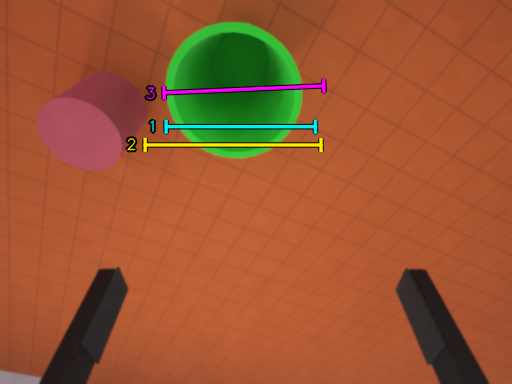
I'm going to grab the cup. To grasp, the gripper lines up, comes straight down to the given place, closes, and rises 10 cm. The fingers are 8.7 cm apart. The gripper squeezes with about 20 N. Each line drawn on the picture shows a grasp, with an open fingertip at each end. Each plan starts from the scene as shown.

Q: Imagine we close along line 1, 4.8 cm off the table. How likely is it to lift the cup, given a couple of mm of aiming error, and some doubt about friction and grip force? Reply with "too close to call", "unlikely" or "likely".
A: unlikely

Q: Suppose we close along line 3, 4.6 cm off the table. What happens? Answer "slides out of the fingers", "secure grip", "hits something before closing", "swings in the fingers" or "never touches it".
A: secure grip
